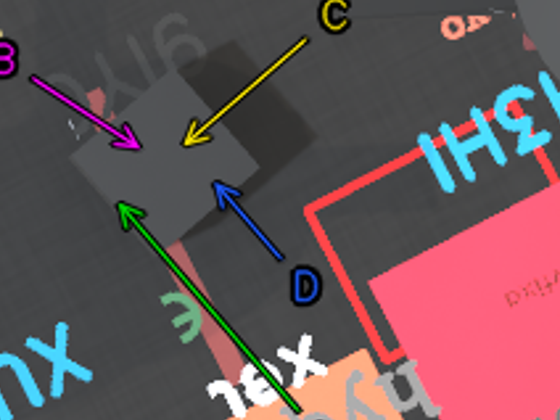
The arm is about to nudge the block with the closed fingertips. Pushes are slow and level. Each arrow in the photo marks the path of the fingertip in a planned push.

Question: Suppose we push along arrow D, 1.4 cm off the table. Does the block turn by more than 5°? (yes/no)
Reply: yes
